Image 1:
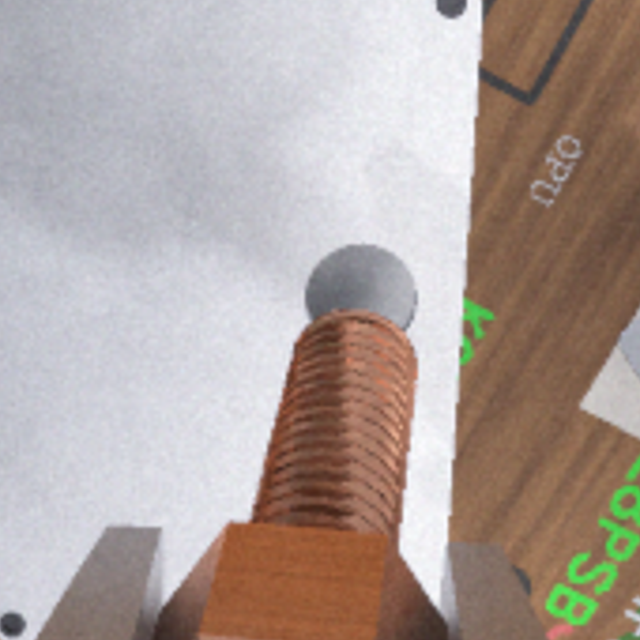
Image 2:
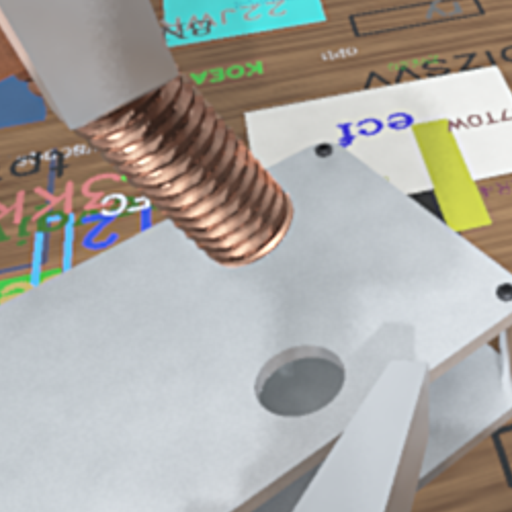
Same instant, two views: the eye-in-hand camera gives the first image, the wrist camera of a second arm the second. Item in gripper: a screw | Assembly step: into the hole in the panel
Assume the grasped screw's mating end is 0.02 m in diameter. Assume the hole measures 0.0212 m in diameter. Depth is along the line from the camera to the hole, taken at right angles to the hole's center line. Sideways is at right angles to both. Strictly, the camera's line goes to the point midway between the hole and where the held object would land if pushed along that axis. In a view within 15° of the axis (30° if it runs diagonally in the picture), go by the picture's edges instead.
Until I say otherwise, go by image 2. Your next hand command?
Swing the screw's tail end 20° right, pivoting on its tip. Shift the screw 2 mm to the near side. Then guide it straight in.
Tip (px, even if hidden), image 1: (355, 360)
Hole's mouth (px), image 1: (360, 299)
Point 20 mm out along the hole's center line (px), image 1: (363, 326)
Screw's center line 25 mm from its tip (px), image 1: (336, 462)
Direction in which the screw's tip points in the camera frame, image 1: [0.13, -0.59, 0.79]
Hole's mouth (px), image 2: (300, 379)
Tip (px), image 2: (251, 228)
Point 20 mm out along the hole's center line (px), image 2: (281, 324)
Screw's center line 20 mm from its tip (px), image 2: (189, 163)
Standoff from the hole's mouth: 46 mm
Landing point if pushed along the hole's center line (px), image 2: (299, 372)
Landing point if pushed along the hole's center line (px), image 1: (350, 293)
